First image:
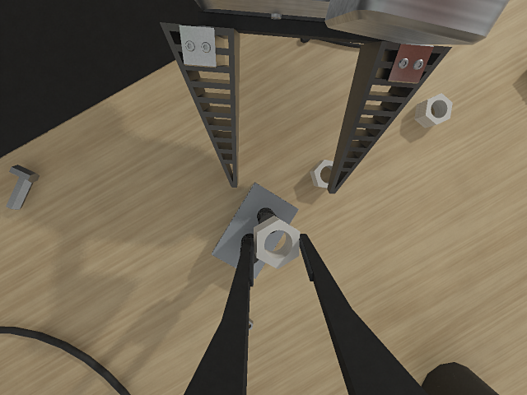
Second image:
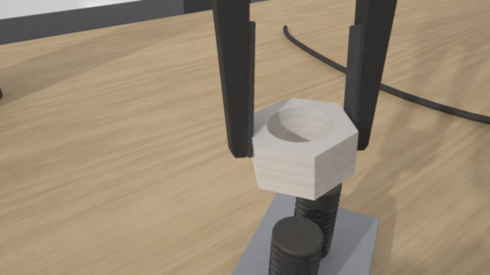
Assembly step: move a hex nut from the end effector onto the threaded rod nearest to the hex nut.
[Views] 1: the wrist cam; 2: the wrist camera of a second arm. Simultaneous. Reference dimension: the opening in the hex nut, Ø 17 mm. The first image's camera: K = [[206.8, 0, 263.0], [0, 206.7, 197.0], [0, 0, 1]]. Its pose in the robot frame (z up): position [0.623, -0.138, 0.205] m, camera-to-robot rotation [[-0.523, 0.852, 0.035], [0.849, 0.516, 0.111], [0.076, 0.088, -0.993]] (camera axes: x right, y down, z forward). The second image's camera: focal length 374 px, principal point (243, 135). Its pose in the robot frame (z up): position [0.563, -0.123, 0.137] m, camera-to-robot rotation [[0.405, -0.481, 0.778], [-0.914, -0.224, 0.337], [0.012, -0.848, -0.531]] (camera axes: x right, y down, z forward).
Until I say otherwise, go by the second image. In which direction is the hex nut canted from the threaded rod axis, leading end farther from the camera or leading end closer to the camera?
Farther

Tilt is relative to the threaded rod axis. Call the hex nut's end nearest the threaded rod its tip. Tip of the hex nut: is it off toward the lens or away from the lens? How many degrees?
Away from the lens, 2.9°

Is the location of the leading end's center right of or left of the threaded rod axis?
Left

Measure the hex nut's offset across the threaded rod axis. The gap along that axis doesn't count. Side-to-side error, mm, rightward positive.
-1.6 mm

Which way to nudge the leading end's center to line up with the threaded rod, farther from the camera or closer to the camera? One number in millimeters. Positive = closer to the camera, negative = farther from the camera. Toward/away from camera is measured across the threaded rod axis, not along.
+4.3

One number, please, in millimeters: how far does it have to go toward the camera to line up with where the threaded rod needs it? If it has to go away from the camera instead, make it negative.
+4.3 mm

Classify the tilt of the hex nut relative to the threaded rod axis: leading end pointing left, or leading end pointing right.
Right

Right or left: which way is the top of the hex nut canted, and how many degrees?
Left, 6.0 degrees
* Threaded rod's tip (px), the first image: (269, 223)
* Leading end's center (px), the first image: (273, 238)
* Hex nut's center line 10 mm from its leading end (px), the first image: (277, 242)
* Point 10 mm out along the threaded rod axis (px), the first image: (270, 226)
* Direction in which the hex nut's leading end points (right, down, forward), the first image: [-0.19, -0.07, 0.98]
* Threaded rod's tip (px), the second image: (297, 233)
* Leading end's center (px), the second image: (300, 164)
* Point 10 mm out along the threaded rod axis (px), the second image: (300, 208)
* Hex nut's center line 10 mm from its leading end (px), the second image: (299, 135)
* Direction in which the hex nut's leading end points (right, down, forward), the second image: [0.10, 0.83, 0.55]
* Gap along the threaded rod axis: 22.2 mm
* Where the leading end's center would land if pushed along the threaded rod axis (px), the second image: (293, 222)
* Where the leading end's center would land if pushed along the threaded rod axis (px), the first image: (269, 229)

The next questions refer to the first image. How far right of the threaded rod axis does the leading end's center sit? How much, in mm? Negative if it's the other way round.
+0.1
